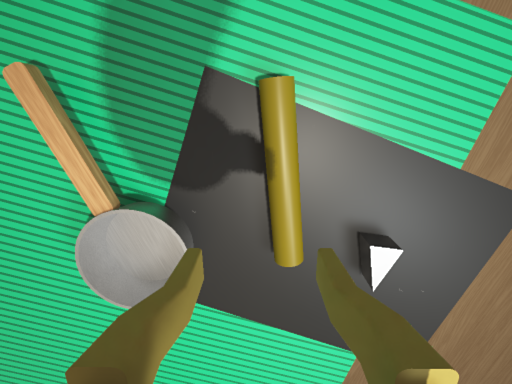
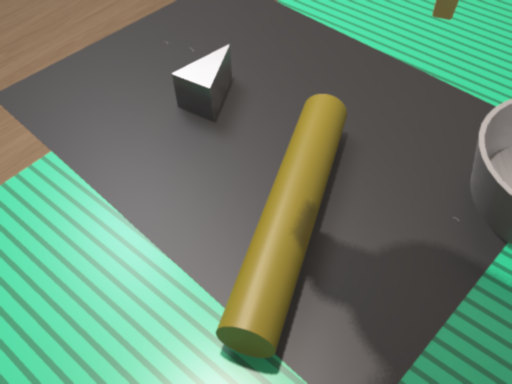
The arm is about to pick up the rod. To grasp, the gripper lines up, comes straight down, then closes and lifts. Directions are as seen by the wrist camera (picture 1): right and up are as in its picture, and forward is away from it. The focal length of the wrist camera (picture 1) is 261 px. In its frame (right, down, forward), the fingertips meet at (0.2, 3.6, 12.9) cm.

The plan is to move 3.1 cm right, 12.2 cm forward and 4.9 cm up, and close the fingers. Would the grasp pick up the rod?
No

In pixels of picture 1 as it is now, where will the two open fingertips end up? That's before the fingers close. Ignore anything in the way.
(260, 178) and (318, 178)

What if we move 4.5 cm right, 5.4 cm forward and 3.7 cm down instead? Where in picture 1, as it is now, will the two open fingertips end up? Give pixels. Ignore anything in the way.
(282, 295) and (362, 295)

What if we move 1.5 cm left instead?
(173, 264) and (286, 264)

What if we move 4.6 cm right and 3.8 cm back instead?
(313, 295) and (476, 295)

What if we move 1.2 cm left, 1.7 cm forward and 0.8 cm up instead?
(187, 241) and (288, 241)

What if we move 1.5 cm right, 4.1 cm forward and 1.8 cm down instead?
(238, 274) and (325, 274)

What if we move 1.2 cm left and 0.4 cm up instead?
(178, 255) and (292, 255)

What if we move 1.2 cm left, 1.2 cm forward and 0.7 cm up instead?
(185, 246) and (288, 246)

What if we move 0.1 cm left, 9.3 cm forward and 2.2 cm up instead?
(223, 208) and (290, 208)
